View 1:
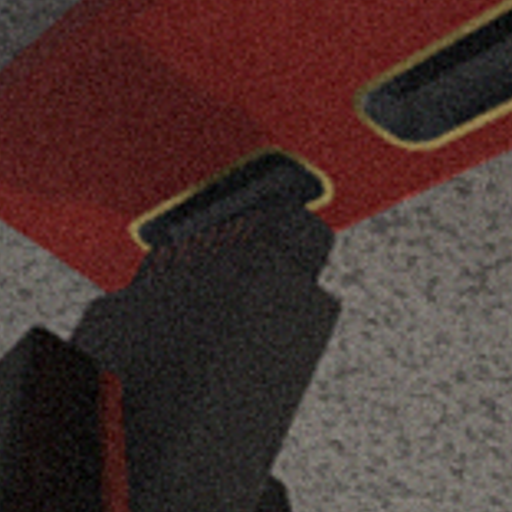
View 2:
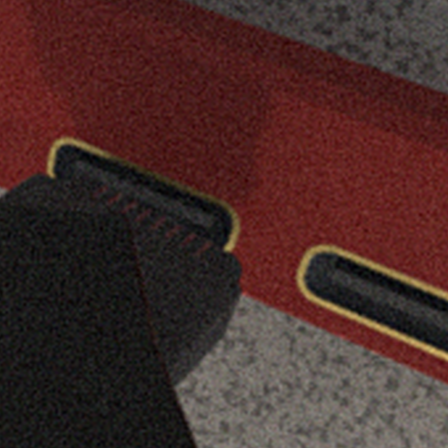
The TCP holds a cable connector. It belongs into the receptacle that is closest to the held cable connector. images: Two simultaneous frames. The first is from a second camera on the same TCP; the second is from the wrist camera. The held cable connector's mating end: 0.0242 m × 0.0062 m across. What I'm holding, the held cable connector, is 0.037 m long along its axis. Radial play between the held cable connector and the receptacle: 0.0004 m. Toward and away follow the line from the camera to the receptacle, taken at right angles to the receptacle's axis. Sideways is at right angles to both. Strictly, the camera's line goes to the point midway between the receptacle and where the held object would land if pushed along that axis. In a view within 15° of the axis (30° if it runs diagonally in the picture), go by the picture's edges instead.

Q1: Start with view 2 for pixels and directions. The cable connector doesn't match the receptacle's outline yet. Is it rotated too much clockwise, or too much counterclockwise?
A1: It's rotated too much clockwise.
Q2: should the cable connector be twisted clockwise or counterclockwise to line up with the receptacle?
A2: counterclockwise
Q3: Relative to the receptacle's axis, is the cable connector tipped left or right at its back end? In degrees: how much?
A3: 5° left
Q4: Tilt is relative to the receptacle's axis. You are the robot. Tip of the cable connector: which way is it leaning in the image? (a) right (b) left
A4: a
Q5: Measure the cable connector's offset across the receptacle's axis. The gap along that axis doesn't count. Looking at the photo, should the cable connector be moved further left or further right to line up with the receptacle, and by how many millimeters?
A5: Further left, 4.1 mm
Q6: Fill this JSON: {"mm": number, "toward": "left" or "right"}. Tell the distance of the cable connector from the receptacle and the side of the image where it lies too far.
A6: {"mm": 4.1, "toward": "right"}
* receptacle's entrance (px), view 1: (225, 212)
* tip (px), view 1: (236, 246)
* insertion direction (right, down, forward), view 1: [0.36, -0.76, 0.54]
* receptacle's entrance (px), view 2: (140, 196)
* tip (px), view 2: (152, 232)
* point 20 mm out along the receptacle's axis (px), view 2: (65, 275)
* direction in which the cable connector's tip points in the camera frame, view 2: [0.58, -0.43, 0.69]
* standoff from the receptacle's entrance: 0.0056 m
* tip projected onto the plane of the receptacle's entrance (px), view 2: (171, 211)
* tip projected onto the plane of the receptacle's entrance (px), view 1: (254, 198)
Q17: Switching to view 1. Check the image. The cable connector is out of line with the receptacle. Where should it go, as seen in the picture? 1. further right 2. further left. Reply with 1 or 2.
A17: 2
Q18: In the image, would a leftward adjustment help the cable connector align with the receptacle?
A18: Yes
